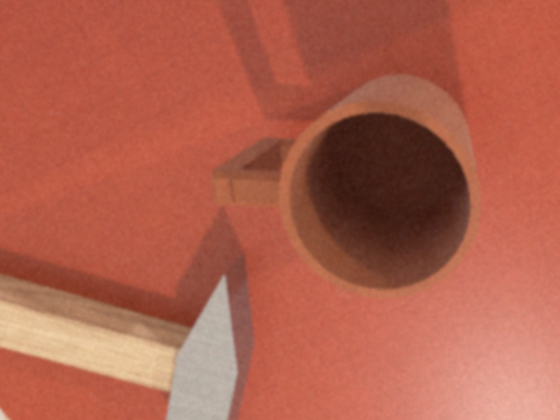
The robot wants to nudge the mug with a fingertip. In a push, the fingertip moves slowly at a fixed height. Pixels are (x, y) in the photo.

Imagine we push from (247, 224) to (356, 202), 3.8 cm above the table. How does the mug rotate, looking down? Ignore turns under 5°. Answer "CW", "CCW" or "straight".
CCW
